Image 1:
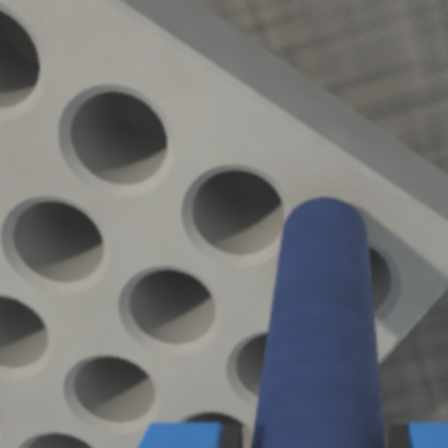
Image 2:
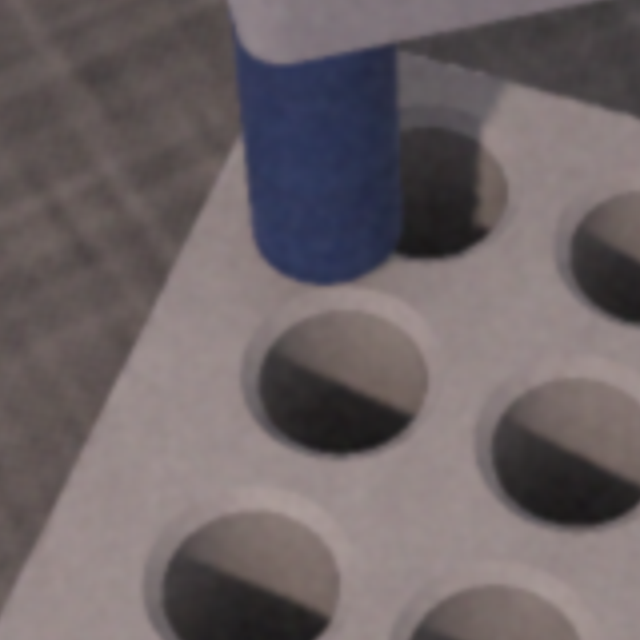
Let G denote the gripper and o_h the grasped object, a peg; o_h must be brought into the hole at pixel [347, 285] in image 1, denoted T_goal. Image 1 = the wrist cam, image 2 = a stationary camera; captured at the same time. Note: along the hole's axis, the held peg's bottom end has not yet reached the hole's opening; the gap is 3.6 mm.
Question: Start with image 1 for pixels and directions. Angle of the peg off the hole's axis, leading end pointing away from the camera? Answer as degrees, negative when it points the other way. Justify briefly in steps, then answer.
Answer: If it were straight, the peg would be seen about 25° from end-on
It's seen about 25° from end-on
Its back end leans 25 - 25 = 0°
Final answer: 0
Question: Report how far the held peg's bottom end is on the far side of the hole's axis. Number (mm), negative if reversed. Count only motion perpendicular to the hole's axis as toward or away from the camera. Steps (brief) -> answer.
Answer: Image 1: leading end at [324, 236], hole at [347, 285]
Image 2: leading end at [326, 223], hole at [426, 182]
Let g be the gap along the axis, d the offset away from image 1's camera, and s the offset to the right in image 1
s ≈ -5.0 mm
In image 1 it looks -10.6 mm out along the axis: 0.49 g + 0.87 d + 0.03 s = -10.6
In image 2 it looks -12.3 mm across the axis (right is positive): 0.97 d - 0.25 s = -12.3
Solving: g = 3.5 mm, d = -14.0 mm
Final answer: -14.0
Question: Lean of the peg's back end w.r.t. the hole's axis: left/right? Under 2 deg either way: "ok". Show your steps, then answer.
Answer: Leading end at [324, 236]
50 mm back along its center line: [320, 374]
If it were straight, that would be at [320, 374]
The difference has a component of 0.0 px right
At about 6.4 px/mm, that's 0.0 / 6.4 = 0.0 mm
Its back end leans asin(0.0 / 50) = 0° that way
Final answer: ok
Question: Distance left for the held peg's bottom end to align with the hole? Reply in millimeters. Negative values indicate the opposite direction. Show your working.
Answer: Leading end at [324, 236], hole at [347, 285]
Gap along the axis ≈ 3.6 mm
Pushed straight in, it lands at [325, 229]
Its miss has a component of 22.3 px left
Scale that way ≈ 4.51 px/mm
Offset = 22.3 / 4.51 = 4.9 mm
Final answer: -4.9
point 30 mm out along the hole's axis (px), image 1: [349, 361]
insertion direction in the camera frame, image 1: [0.02, -0.47, 0.88]
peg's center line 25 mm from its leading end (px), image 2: [318, 100]
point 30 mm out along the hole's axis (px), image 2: [424, 34]
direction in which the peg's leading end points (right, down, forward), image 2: [-0.02, 0.61, 0.79]
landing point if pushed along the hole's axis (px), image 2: [327, 239]
